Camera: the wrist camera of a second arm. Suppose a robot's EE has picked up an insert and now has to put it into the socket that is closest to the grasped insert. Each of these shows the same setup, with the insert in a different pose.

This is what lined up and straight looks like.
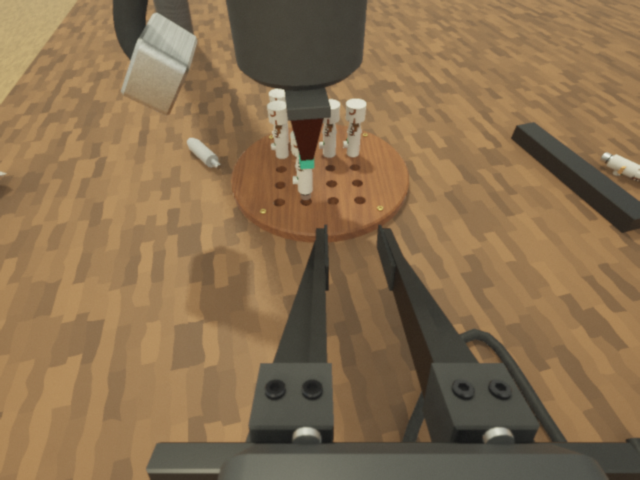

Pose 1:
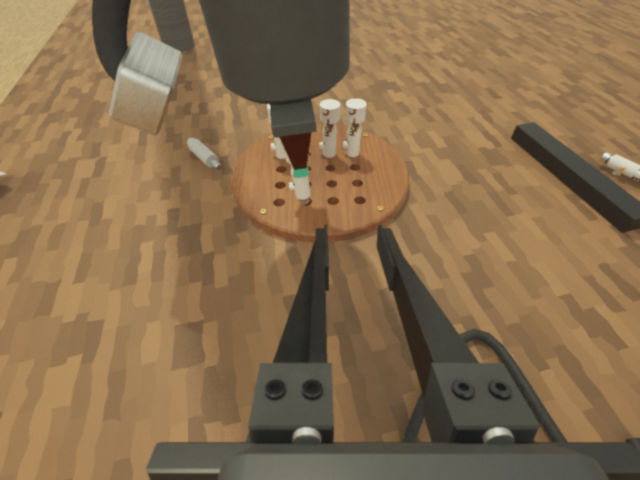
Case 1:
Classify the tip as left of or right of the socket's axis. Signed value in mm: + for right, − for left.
-2

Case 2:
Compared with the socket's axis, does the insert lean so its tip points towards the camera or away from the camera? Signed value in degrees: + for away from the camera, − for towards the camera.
+2

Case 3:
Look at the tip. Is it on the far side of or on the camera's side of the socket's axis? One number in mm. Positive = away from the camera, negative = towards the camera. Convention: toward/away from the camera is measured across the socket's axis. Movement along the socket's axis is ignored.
-3

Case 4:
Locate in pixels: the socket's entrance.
(306, 201)

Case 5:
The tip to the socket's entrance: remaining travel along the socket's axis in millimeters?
3 mm

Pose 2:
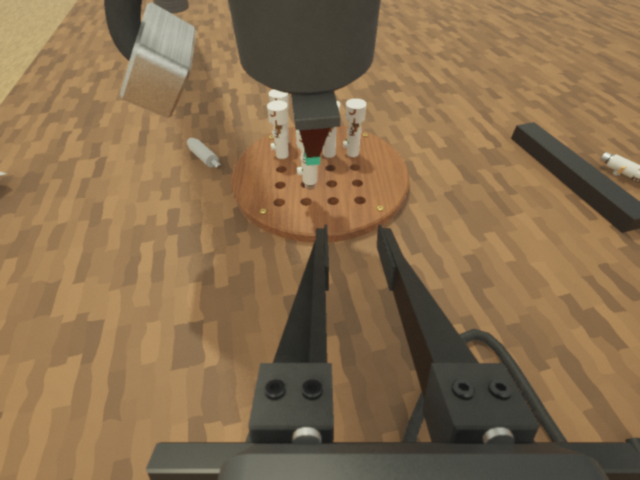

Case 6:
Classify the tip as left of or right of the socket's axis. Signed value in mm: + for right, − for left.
+4

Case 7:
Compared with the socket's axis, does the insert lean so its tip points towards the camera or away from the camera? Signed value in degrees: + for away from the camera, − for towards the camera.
+8

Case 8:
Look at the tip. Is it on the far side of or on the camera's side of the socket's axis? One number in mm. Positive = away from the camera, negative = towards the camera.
+3

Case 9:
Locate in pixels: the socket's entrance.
(306, 201)

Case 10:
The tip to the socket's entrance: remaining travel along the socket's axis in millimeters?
12 mm

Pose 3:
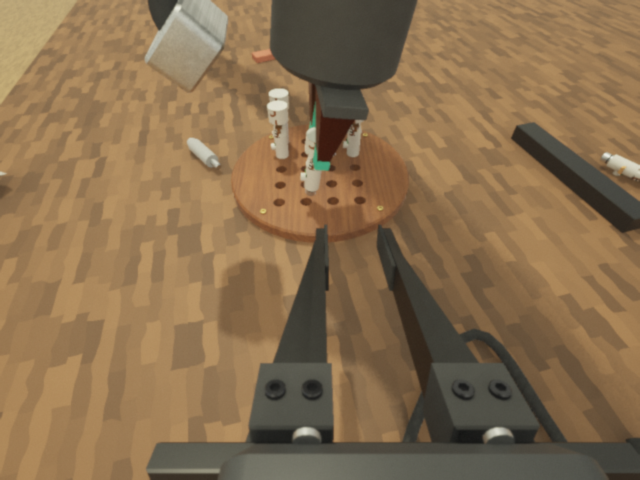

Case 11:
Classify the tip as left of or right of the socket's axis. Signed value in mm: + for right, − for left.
+4

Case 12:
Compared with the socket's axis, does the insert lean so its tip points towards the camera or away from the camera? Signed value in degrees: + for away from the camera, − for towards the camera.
+7

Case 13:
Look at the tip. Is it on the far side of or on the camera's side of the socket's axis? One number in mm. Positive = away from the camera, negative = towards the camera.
0

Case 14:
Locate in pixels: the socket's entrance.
(306, 201)

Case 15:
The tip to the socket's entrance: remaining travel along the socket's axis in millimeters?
8 mm

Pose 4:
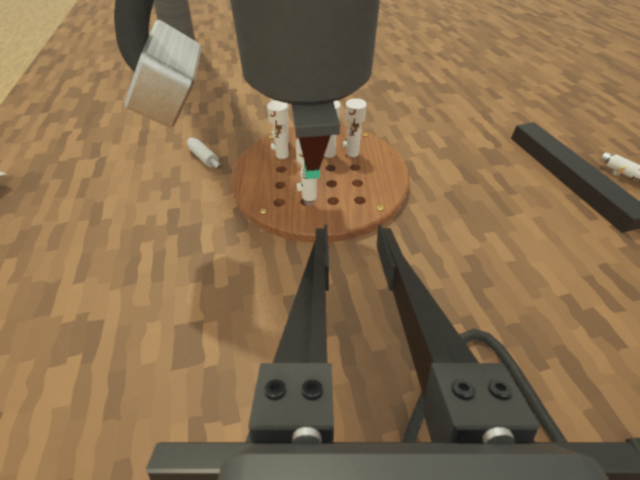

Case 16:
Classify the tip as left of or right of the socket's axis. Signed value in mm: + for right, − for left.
+3

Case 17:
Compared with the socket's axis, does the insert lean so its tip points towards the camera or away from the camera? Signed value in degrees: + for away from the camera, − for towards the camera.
+3

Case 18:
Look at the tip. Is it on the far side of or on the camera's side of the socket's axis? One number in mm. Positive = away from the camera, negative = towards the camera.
-5

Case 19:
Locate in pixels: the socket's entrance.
(306, 201)

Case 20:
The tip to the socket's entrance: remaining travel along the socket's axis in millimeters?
4 mm

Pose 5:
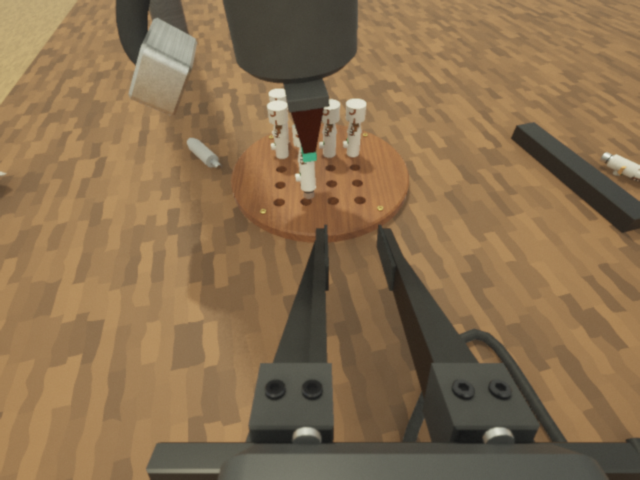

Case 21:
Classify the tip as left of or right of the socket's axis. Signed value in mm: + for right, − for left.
+2

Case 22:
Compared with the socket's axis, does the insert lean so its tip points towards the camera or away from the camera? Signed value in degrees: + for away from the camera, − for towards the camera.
-14

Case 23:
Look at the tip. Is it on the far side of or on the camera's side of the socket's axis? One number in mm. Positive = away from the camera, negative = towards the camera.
-1

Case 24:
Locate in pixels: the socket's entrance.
(306, 201)

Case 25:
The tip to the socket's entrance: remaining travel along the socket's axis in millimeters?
6 mm

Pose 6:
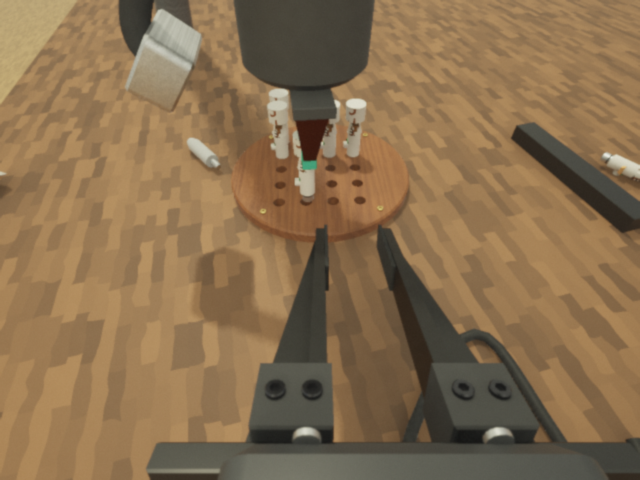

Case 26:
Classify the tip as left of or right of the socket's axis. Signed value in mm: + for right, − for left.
+1

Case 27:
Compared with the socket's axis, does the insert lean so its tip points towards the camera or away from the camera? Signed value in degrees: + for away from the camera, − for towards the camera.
-2

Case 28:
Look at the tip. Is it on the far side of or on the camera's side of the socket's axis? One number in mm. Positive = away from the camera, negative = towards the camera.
-2

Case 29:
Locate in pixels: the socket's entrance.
(306, 201)

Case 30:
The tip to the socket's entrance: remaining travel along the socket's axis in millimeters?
5 mm

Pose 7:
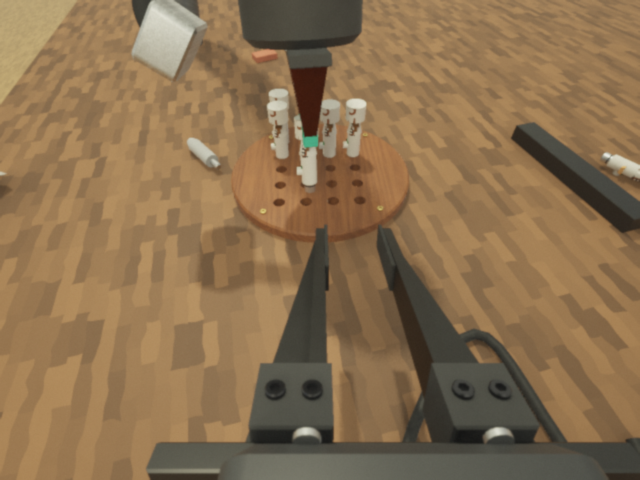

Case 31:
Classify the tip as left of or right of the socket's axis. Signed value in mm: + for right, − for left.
+3

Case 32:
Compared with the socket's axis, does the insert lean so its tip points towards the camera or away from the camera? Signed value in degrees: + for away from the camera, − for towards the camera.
-14

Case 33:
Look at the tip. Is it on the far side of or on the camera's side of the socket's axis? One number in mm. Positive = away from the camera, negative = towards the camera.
-1

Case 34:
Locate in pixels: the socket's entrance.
(306, 201)

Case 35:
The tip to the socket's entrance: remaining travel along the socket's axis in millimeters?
12 mm
